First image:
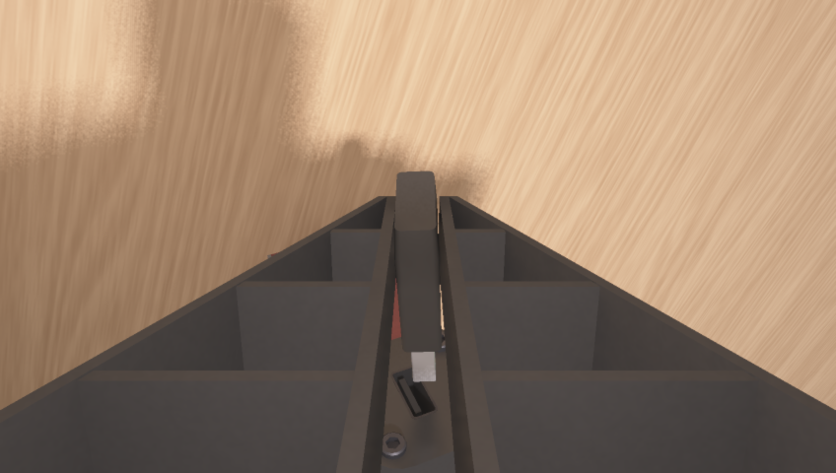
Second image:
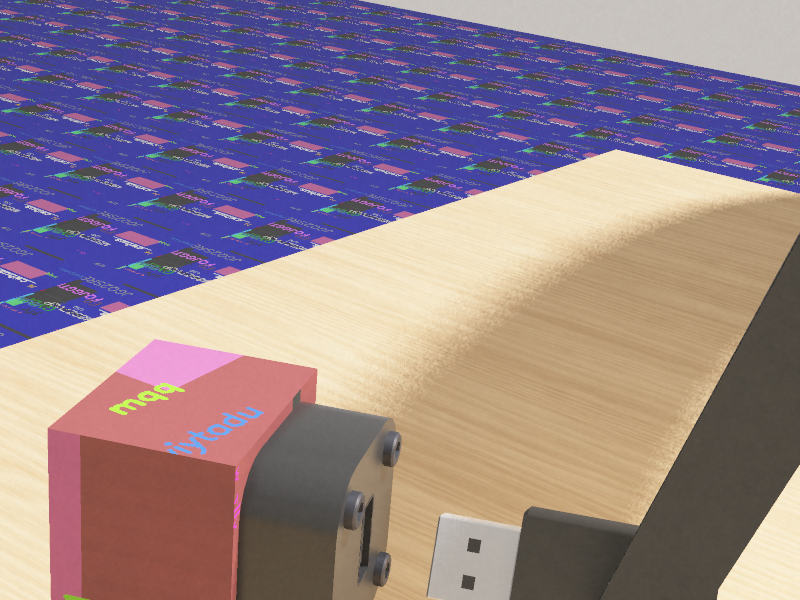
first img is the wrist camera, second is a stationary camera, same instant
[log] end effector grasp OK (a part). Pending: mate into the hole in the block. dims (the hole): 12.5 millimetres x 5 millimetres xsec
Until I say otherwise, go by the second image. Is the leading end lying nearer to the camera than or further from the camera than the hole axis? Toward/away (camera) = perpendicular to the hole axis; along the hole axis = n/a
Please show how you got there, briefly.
The second image: leading end at (434, 554), hole at (365, 540)
The first image: leading end at (424, 358), hole at (413, 391)
Let g be the gap along the axis, d the offset away from the second image's camera, and s the offset downward in the second image
s ≈ 0.0 mm
In the second image it looks 10.2 mm out along the axis: 0.98 g + 0.21 d = 10.2
In the first image it looks 2.4 mm across the axis (right is positive): -0.98 d + 0.18 s = 2.4
Solving: g = 10.9 mm, d = -2.4 mm
So: nearer
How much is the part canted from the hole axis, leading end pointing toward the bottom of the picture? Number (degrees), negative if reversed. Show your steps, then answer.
Leading end at (434, 554)
20 mm back along its center line: (571, 580)
If it were straight, that would be at (571, 583)
The difference has a component of 2.3 px toward the top of the picture
At about 7.16 px/mm, that's 2.3 / 7.16 = 0.3 mm
Its tail end leans asin(0.3 / 20) = 1° that way, so its leading end points toward the bottom of the picture
So: 1
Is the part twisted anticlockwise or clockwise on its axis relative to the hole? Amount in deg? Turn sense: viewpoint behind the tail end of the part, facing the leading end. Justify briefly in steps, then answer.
Across its leading end, its midline runs from (428, 595) to (441, 513)
Matched to the hole, that would run from (431, 589) to (438, 518)
So it's rolled about 23° clockwise
So: 23° clockwise
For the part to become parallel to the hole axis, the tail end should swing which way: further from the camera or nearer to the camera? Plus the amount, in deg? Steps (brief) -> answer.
If it were straight, the part would be seen about 81° from end-on
It's seen about 82° from end-on
Its tail end leans 82 - 81 = 1° further from the camera, so its leading end points nearer to the camera
So: 1° nearer
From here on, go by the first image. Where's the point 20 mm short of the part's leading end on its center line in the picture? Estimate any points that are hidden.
(420, 286)
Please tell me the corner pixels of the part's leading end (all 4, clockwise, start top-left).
(413, 336), (434, 336), (436, 381), (413, 382)
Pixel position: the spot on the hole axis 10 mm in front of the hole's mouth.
(412, 360)
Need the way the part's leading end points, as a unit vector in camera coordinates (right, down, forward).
[0.04, 0.78, 0.63]
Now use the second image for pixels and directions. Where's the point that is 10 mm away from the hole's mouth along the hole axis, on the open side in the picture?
(430, 553)
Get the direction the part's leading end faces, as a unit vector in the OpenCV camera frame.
[-0.97, -0.15, 0.19]
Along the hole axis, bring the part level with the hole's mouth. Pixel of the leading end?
(362, 539)
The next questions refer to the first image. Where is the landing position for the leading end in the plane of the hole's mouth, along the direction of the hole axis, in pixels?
(424, 392)
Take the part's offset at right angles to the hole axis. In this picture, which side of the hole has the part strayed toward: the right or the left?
It has strayed toward the right.
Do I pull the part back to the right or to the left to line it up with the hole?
left
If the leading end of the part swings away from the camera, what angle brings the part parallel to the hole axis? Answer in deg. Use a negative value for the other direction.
-1
